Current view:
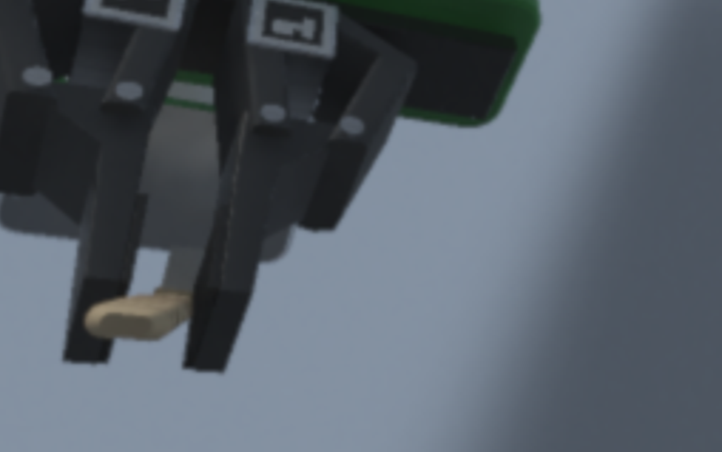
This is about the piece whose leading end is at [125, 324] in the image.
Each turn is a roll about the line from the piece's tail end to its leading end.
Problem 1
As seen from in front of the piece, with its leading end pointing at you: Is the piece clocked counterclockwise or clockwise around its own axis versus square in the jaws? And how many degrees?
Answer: Clockwise, 1°
